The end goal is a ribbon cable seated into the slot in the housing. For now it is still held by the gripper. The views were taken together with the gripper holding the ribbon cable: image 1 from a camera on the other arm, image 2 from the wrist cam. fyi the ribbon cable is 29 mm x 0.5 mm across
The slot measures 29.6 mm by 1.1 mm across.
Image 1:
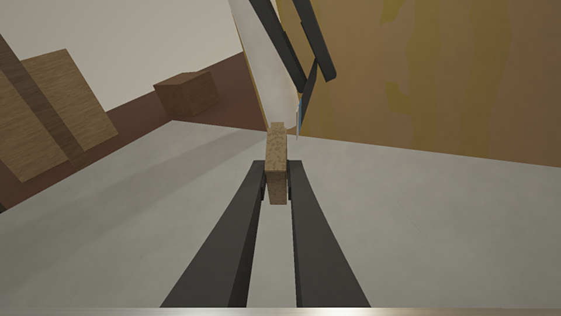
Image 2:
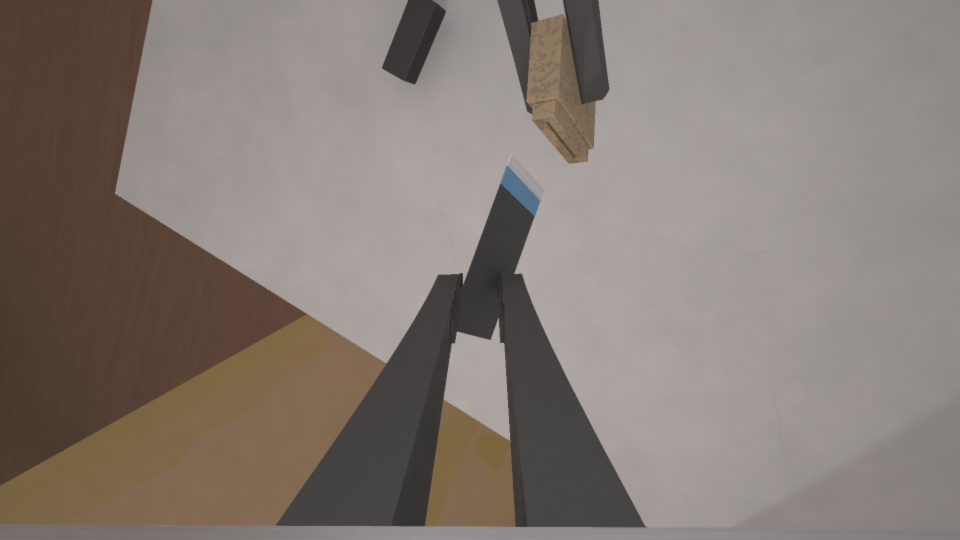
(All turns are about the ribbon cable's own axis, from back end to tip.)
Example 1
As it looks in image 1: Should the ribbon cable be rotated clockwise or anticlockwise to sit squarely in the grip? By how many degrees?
28° anticlockwise

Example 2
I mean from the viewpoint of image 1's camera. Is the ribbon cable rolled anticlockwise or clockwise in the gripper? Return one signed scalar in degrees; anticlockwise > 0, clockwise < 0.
-28
